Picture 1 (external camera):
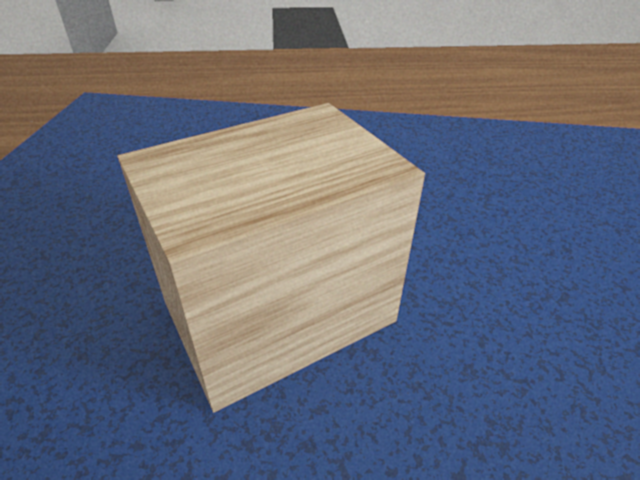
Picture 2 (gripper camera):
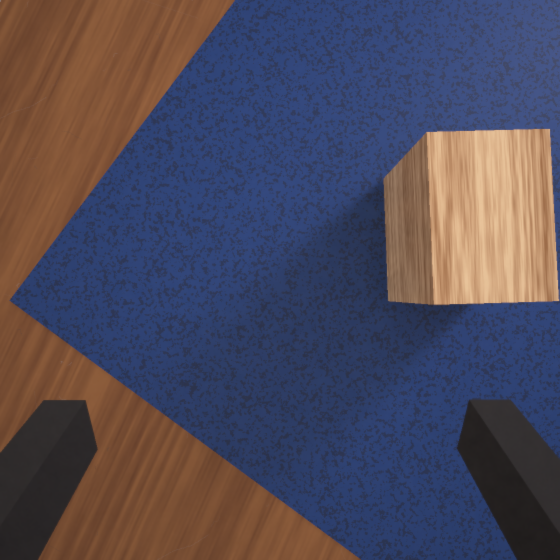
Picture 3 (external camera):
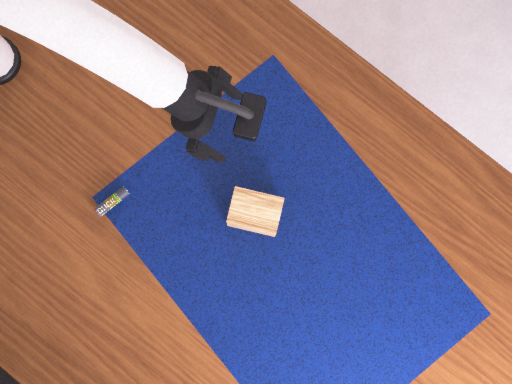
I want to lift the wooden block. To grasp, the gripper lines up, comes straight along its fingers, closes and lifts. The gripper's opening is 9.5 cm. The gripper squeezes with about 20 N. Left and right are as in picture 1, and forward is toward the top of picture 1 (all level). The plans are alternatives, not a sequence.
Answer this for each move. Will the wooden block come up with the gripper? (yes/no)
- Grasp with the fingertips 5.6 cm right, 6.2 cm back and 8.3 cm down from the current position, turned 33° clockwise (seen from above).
no
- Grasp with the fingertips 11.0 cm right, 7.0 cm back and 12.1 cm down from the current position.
yes
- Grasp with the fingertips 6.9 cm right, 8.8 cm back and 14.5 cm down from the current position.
no
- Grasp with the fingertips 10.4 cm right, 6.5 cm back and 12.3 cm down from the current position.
yes
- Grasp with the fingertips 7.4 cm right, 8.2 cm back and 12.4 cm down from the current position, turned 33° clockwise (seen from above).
no
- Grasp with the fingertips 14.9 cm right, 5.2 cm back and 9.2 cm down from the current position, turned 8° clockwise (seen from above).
yes
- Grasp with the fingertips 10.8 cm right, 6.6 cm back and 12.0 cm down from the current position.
yes
